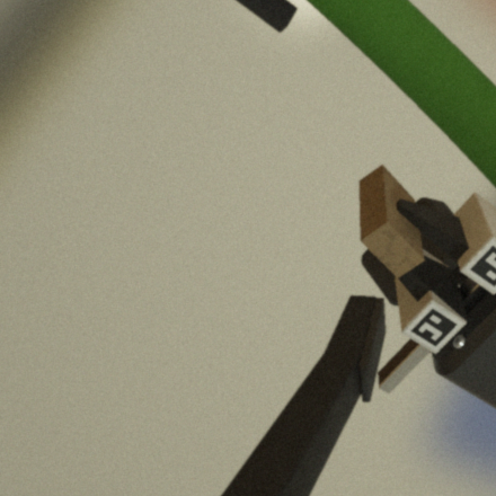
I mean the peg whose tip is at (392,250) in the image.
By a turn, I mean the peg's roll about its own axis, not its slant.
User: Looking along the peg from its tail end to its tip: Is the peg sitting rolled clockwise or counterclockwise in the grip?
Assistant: counterclockwise

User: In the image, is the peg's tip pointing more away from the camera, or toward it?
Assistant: toward
